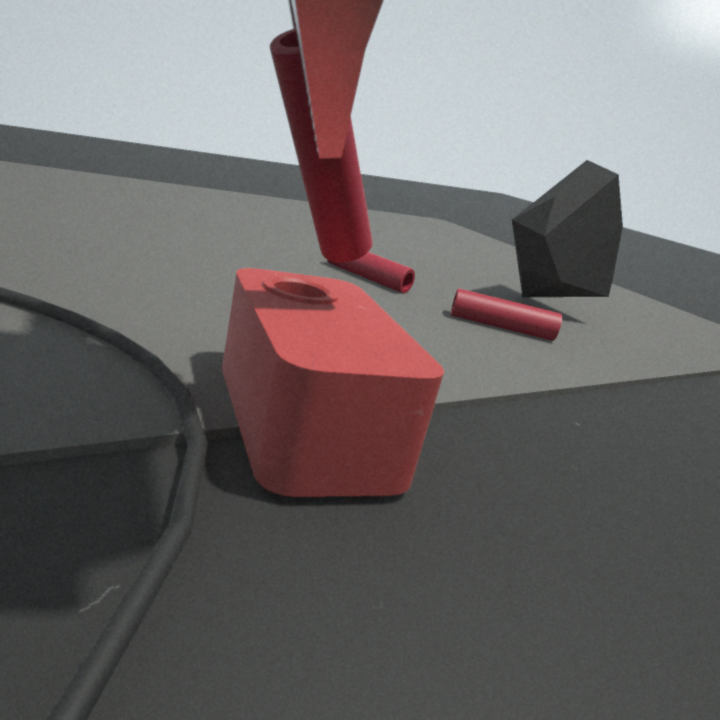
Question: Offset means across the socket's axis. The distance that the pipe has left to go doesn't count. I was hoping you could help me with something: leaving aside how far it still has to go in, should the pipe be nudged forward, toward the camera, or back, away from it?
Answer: back

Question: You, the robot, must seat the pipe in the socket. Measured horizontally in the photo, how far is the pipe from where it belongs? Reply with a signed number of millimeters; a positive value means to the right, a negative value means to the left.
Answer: +8.8 mm

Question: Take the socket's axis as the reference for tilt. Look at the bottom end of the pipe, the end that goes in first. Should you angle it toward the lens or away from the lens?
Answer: toward

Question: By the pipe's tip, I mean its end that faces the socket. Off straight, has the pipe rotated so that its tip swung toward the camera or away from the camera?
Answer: Away from the camera

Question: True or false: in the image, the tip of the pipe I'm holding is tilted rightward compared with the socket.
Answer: True
